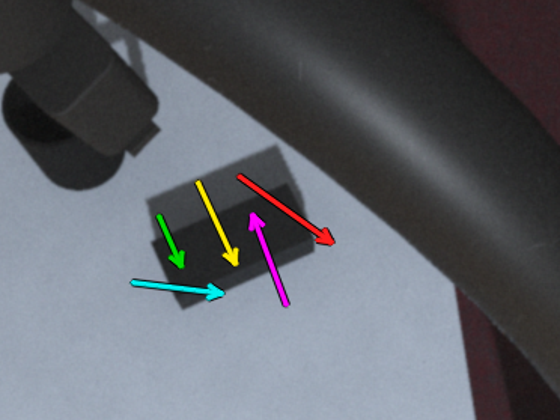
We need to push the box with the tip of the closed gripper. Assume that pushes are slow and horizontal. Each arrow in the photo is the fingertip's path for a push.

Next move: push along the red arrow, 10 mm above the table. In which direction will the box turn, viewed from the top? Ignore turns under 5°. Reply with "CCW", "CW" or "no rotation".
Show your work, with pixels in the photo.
The push goes from (239, 176) to (331, 242).
In the photo, it goes mostly right.
The center of mass is at (234, 247).
The push's line passes above the center of mass.
Pushing right, above the center of mass, turns it clockwise.
Answer: CW
